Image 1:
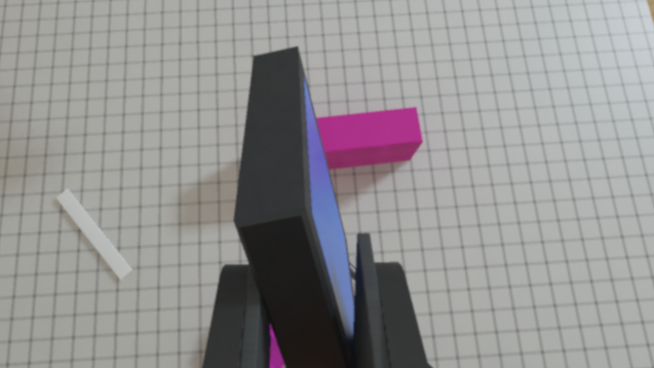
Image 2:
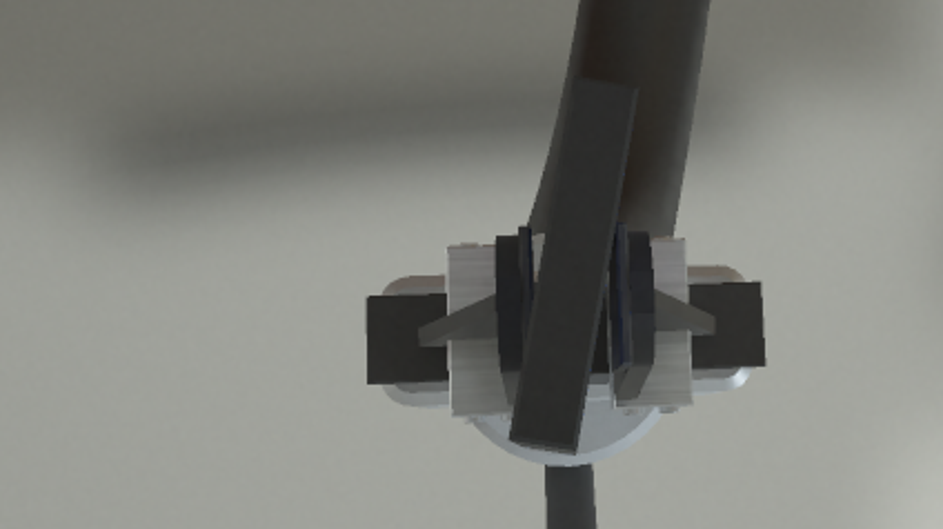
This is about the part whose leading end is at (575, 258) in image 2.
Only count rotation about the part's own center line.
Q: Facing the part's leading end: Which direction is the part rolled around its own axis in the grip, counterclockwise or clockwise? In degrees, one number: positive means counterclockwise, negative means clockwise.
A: -12
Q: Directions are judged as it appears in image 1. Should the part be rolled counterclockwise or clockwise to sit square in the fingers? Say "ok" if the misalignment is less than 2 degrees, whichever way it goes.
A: clockwise
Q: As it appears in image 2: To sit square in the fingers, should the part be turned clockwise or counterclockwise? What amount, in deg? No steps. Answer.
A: 12 degrees counterclockwise
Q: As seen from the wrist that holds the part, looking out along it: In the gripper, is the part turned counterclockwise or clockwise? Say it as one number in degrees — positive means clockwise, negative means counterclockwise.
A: -12
